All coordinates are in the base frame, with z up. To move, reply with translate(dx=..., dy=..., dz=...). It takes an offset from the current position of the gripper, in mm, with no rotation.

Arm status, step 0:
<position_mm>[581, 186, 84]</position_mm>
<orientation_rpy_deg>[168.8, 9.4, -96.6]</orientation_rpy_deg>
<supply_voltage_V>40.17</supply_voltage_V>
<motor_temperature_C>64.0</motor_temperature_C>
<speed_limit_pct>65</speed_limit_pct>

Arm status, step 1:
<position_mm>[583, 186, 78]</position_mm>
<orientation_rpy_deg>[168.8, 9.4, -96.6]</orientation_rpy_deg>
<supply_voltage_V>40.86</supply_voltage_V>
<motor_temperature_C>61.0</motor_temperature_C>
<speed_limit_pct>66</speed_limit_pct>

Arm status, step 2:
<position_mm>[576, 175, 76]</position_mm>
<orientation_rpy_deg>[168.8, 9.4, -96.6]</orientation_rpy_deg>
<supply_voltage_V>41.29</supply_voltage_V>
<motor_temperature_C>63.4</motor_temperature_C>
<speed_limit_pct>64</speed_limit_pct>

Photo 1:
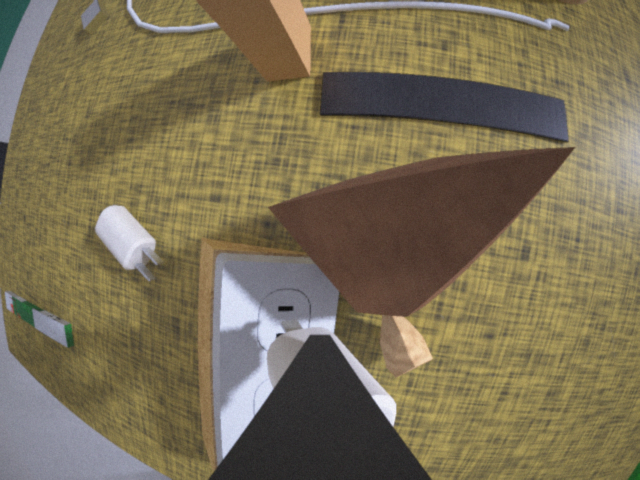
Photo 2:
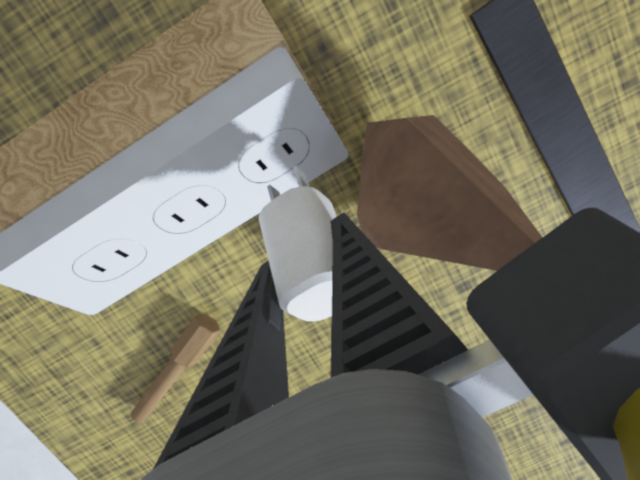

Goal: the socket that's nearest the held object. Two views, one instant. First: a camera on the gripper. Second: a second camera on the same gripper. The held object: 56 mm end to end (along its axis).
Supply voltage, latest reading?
41.29 V
